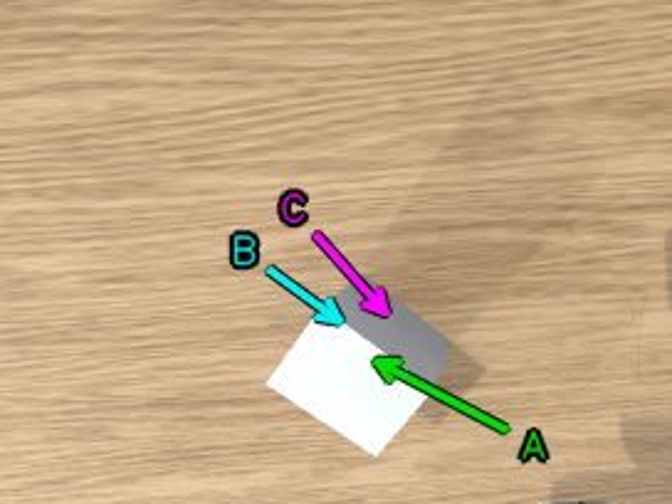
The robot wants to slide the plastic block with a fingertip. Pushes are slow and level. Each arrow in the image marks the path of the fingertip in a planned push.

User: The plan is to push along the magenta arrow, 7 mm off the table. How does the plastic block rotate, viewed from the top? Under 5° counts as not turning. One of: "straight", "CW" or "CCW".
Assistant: CW
